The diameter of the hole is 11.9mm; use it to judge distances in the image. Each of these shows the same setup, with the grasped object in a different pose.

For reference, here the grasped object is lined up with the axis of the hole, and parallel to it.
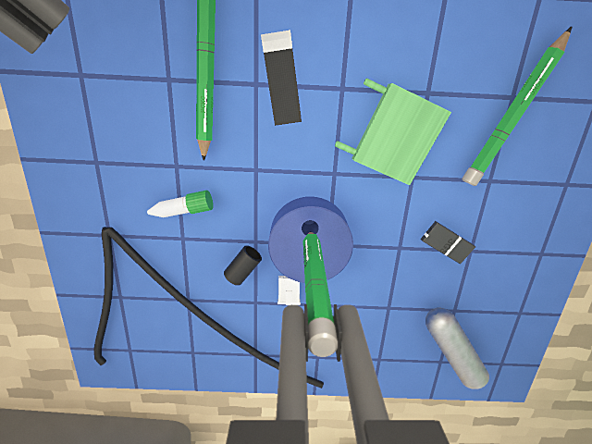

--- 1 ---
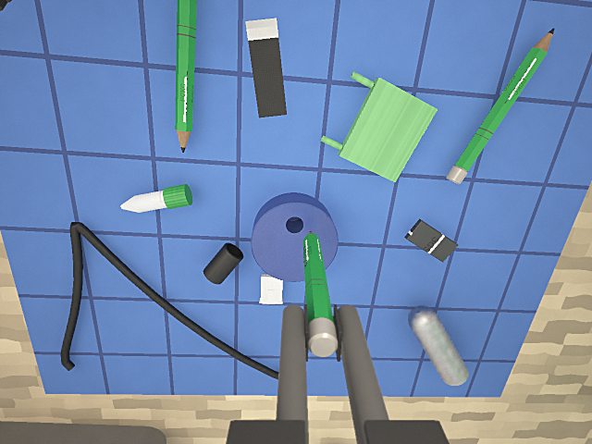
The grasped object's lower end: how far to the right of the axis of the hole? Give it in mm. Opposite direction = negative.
9
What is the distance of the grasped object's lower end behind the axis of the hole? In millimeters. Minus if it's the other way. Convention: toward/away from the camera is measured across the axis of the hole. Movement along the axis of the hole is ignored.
6
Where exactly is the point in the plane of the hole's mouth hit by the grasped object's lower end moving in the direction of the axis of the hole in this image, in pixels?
[310, 231]

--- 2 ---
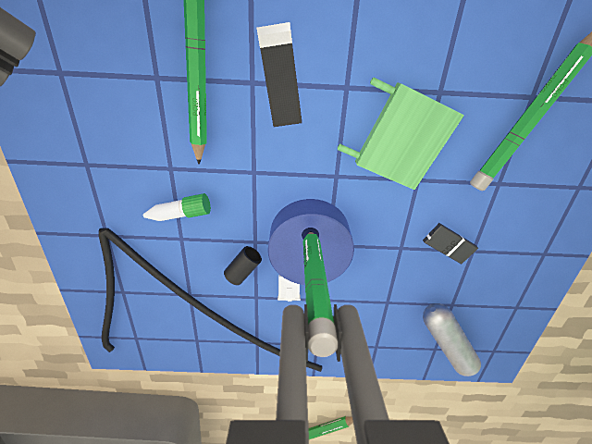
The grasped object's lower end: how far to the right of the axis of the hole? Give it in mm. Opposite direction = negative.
0
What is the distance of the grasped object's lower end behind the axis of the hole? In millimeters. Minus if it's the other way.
-2
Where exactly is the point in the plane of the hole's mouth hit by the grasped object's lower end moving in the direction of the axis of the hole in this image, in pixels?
[310, 231]
